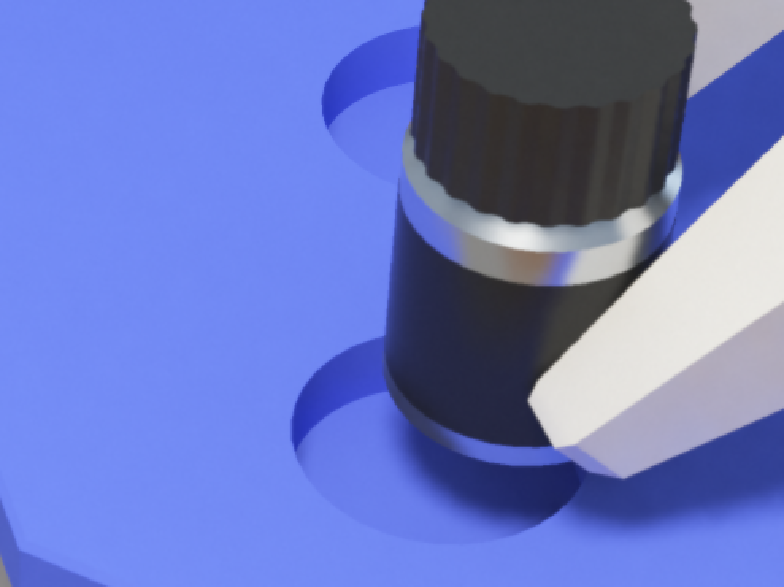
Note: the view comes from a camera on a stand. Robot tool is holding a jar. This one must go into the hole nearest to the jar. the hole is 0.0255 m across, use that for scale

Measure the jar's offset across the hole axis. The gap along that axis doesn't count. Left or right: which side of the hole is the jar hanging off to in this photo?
right
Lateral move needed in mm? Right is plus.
-5.5 mm
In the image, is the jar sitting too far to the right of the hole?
Yes
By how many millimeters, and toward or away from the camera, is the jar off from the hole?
2.9 mm away from the camera.
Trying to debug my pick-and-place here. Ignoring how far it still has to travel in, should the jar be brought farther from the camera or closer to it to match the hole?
Closer
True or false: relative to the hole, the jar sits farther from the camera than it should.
True
